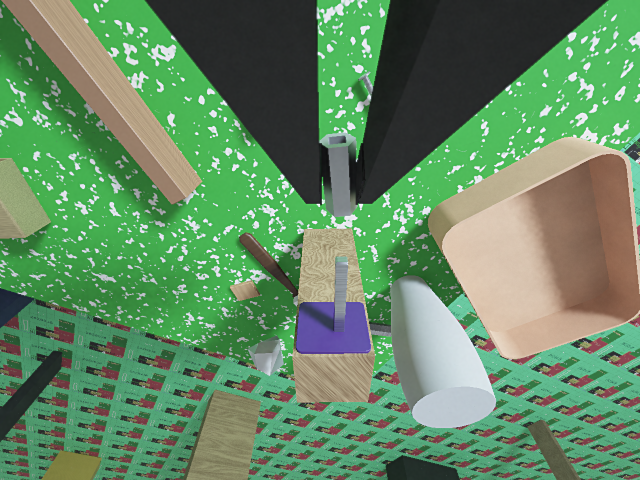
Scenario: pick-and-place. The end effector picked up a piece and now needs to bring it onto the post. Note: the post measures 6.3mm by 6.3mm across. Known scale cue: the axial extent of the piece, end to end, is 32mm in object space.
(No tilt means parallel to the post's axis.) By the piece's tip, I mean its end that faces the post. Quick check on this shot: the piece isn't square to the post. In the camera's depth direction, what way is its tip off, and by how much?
Away from the camera, 10°
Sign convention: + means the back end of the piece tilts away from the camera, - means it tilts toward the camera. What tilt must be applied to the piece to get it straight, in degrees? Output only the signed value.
+10
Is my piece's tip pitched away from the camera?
Yes.
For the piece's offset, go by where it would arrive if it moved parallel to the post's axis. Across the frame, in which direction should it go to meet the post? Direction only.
right
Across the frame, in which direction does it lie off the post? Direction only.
left
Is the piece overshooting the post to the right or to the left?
left
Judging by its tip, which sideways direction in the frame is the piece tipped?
Right
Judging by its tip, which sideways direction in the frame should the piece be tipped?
Left
